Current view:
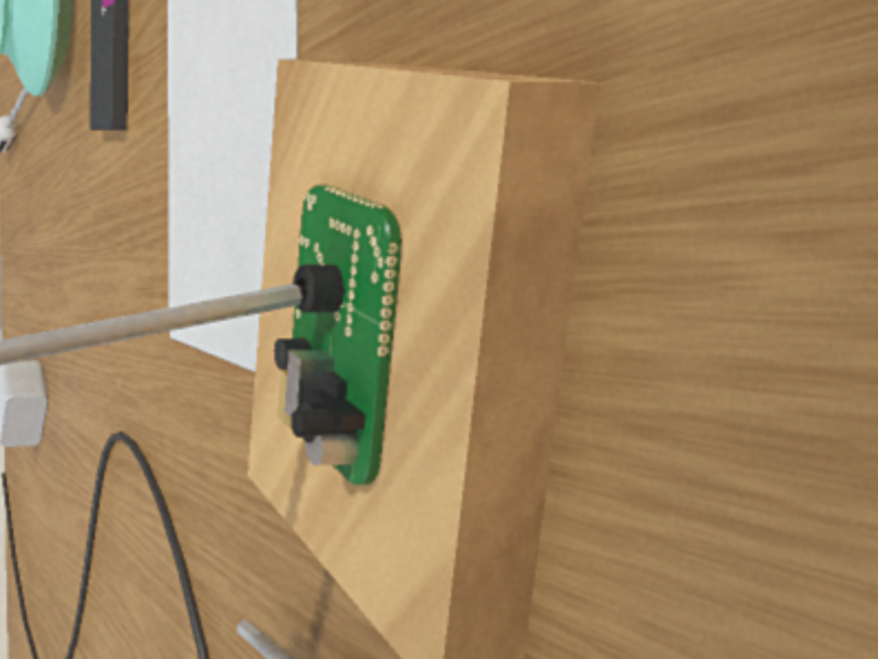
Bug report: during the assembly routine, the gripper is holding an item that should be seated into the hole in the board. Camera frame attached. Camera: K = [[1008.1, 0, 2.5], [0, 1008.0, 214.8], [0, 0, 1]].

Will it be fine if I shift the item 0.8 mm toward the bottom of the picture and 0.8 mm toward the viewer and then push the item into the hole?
No. That move goes the wrong way. Tilt the item's back end 9° toward the top of the picture and 6° away from the viewer, pivoting on its tip. Twist it 2° anticlockwise, as seen from its back end. Move the item 0.8 mm toward the top of the picture and 0.8 mm toward the viewer. Then push it straight in.
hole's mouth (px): [301, 288]
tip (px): [296, 294]
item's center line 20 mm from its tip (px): [180, 317]
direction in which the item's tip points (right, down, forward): [0.95, -0.15, 0.26]
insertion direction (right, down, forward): [0.99, -0.01, 0.14]
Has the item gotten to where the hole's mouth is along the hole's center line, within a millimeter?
yes
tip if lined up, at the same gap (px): [298, 288]
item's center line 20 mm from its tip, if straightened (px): [173, 296]
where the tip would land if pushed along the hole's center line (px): [299, 294]
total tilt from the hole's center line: 11°
